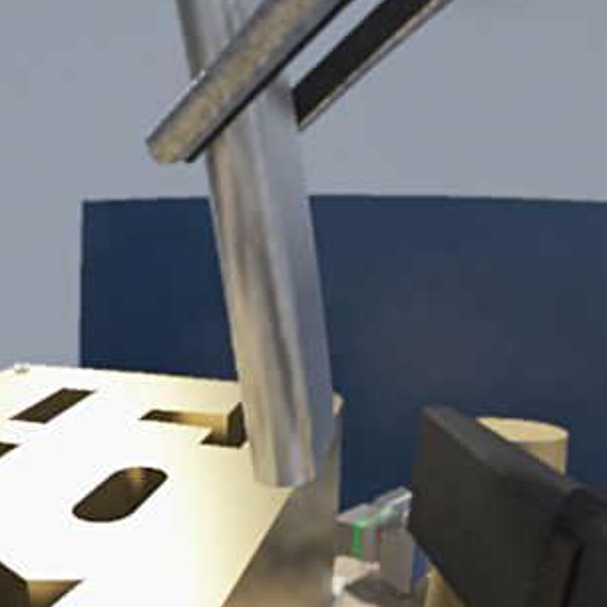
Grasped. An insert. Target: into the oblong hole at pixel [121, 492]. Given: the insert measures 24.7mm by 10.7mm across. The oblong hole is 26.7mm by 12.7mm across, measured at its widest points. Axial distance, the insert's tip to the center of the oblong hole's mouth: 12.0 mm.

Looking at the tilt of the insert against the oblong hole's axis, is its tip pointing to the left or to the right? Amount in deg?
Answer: right, 7°
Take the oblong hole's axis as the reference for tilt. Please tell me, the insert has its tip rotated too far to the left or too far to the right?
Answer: Too far to the right.
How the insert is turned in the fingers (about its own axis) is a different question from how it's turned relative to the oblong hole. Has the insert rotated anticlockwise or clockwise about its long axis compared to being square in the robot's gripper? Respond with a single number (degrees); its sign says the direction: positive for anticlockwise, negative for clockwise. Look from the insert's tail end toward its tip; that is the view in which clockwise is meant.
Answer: 15
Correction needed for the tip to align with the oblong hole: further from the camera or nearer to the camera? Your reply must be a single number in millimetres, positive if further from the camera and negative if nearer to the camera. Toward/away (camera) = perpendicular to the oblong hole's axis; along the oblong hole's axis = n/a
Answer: 11.3
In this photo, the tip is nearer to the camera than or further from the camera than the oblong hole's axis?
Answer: nearer
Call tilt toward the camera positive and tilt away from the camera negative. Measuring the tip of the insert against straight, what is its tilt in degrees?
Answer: -3°
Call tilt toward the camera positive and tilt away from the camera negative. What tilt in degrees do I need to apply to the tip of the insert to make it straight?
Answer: +3°
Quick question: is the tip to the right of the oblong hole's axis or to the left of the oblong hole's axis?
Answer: right
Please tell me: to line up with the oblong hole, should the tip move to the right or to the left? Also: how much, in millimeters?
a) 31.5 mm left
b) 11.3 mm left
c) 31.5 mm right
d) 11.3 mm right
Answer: a
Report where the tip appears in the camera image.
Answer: (296, 451)
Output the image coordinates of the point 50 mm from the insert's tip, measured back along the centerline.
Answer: (254, 153)
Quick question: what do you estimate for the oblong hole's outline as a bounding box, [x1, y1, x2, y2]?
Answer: [70, 465, 169, 524]
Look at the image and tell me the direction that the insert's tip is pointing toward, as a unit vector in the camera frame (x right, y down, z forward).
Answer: [0.18, 0.94, 0.29]
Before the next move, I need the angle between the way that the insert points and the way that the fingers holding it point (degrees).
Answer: 58°
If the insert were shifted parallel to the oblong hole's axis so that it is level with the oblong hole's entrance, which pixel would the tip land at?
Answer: (295, 514)
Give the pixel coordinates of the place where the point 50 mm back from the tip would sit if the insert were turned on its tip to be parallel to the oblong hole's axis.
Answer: (292, 149)
